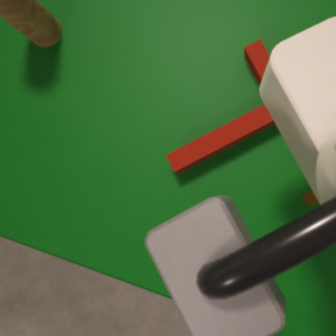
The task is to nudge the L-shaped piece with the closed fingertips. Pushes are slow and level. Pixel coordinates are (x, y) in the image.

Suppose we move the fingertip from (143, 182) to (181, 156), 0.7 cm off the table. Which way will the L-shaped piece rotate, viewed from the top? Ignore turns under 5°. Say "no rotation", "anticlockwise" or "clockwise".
no rotation
